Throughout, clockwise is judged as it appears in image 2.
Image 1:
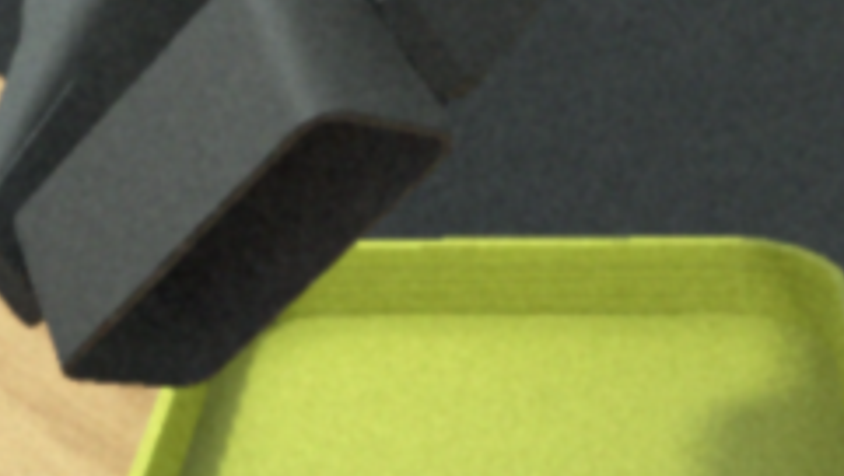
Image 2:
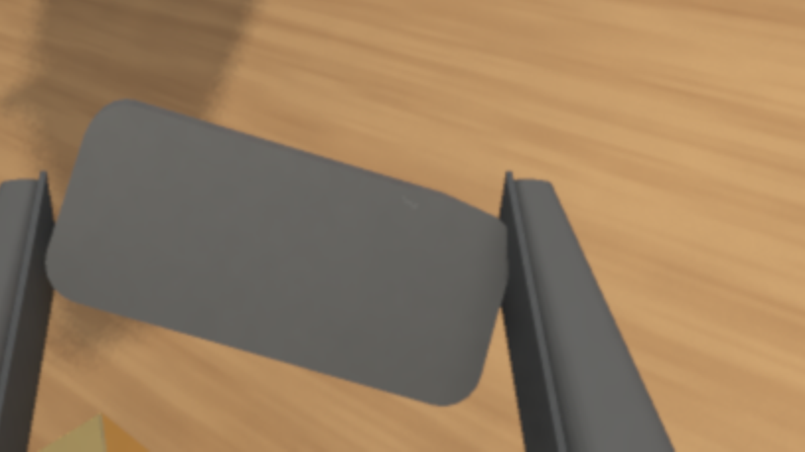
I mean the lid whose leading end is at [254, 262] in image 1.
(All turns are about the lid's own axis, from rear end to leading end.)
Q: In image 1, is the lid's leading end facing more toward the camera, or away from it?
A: Toward
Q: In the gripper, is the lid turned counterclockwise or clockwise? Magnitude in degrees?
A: 17° clockwise
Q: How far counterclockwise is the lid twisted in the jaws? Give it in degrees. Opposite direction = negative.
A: -17
